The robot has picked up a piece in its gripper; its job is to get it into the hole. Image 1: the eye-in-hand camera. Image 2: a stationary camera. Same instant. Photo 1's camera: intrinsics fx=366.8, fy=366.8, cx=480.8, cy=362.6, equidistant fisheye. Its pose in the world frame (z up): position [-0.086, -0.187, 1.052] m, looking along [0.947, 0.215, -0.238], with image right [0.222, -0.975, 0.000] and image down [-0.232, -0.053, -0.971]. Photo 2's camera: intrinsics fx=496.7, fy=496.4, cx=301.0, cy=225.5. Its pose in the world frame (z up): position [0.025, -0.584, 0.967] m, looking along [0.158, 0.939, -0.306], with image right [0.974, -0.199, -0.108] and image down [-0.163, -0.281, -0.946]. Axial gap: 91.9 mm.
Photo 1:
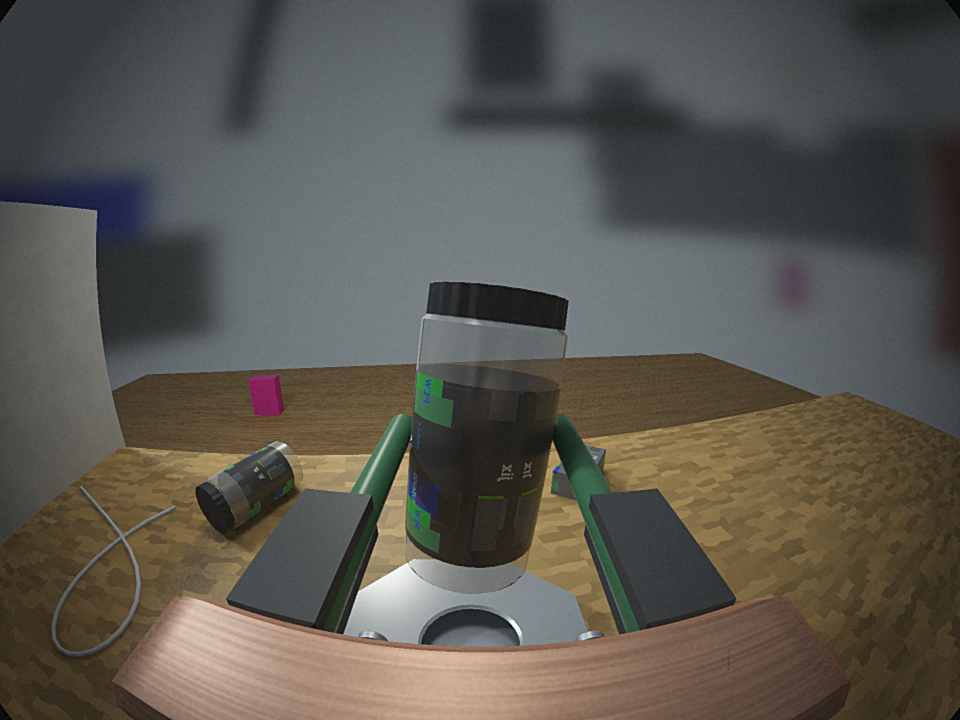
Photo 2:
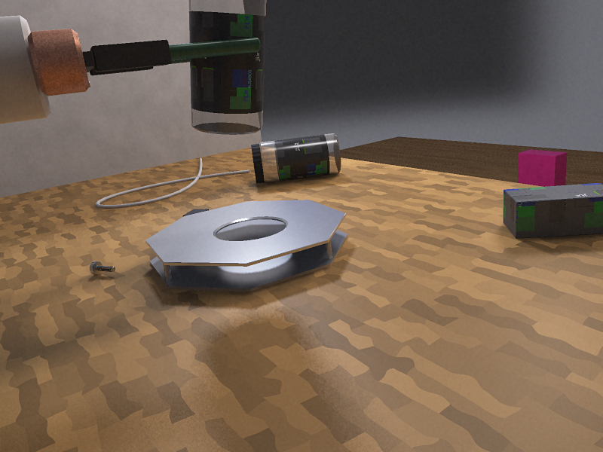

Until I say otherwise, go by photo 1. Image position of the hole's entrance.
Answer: [470, 642]
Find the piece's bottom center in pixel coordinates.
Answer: [465, 556]
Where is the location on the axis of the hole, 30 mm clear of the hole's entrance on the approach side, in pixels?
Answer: [469, 617]
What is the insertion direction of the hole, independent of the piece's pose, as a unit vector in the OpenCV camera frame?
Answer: [0.00, 0.97, 0.24]
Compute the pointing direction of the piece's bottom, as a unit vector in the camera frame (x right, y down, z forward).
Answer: [-0.12, 0.99, 0.11]
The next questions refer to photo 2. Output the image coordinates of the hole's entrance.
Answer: [250, 227]
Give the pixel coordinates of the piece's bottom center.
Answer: [227, 128]
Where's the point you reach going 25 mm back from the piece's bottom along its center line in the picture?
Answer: [227, 98]
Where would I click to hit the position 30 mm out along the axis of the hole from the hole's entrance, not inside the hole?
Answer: [246, 196]
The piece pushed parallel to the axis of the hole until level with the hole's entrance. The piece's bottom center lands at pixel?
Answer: [242, 229]
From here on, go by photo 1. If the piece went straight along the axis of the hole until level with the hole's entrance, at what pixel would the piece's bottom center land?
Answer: [469, 651]
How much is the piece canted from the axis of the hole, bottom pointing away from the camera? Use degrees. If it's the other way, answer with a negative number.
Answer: -7
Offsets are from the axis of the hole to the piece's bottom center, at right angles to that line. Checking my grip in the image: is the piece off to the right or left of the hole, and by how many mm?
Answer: Left, 1.0 mm
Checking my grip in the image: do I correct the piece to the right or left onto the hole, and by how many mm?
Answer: Right, 1.0 mm
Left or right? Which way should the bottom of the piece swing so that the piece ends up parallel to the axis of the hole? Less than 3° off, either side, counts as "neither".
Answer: right
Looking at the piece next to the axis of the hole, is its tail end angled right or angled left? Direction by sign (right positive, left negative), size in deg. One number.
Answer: 7
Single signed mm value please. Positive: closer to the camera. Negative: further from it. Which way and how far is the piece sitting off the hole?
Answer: 7.5
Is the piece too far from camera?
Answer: No
